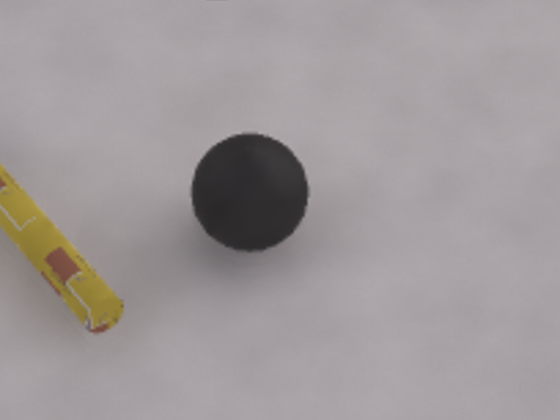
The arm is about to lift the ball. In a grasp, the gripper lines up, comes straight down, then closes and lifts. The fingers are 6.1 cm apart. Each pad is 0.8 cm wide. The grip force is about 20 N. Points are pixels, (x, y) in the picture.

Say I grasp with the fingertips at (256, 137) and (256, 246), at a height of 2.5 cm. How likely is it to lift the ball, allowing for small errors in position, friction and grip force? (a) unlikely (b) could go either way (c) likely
c
